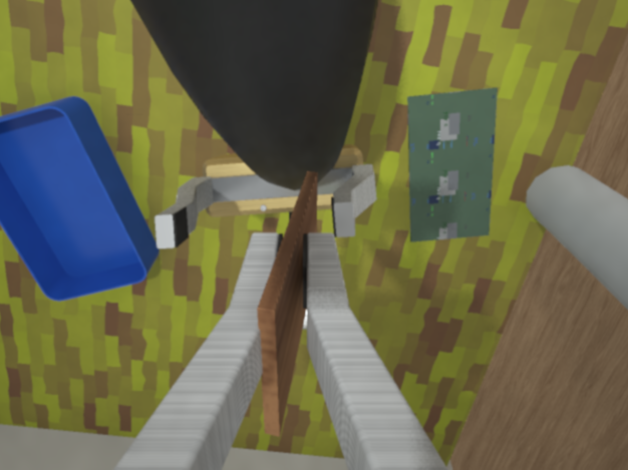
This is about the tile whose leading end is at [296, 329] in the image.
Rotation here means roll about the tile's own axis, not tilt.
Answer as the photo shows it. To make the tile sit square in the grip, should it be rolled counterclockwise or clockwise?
counterclockwise

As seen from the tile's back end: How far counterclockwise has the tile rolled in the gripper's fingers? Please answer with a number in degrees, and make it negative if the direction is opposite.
-11

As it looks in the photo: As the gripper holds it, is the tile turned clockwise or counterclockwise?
clockwise

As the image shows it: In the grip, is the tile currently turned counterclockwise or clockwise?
clockwise
